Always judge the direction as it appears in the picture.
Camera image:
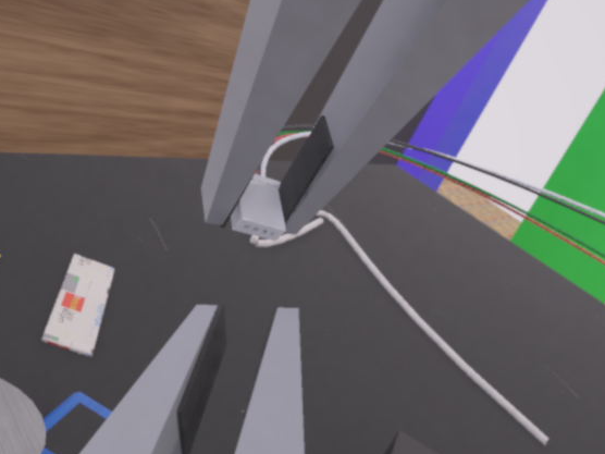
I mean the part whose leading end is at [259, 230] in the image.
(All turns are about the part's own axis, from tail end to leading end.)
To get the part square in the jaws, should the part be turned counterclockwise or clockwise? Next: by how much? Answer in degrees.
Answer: 9.4 degrees counterclockwise
